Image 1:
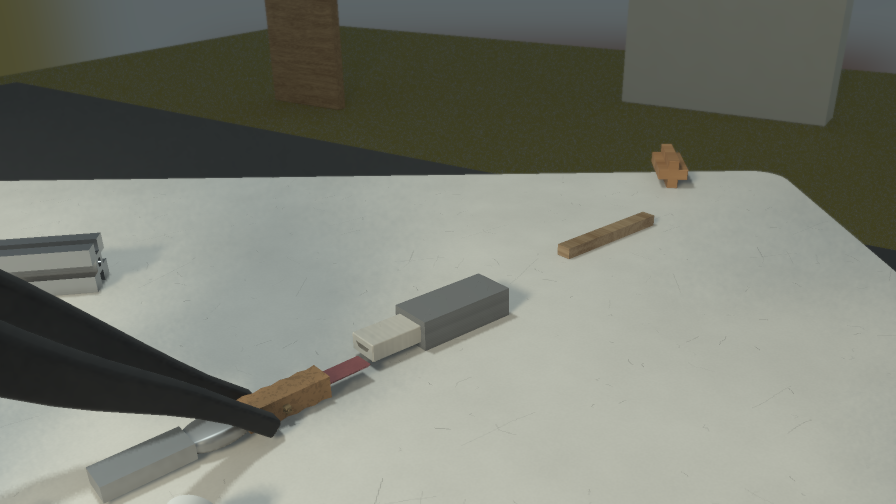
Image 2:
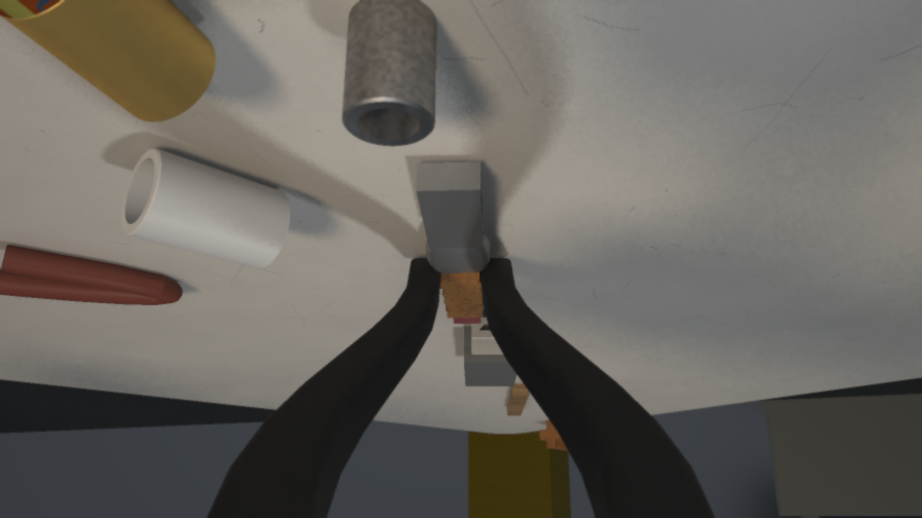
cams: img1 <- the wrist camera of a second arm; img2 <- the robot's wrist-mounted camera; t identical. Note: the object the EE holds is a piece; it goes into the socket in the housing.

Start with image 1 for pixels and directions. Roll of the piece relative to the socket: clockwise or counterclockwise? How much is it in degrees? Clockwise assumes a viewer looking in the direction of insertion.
0.2° counterclockwise
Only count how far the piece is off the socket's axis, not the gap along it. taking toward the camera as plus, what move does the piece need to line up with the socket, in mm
-5.8 mm
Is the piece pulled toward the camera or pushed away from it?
pulled
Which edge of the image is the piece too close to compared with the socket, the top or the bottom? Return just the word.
bottom
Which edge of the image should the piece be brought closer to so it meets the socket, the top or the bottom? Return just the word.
top
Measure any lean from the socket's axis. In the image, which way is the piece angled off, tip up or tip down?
Tip up
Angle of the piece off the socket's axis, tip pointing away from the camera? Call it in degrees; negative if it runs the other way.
0.8
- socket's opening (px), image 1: (362, 347)
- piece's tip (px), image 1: (364, 361)
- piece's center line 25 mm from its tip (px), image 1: (302, 390)
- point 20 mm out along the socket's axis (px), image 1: (314, 366)
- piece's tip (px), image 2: (467, 320)
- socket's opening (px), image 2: (493, 327)
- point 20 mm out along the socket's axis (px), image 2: (494, 308)
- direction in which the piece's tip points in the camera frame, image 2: [0.05, 0.36, 0.93]
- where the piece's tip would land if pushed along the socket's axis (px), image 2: (467, 324)
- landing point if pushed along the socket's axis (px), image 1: (374, 357)
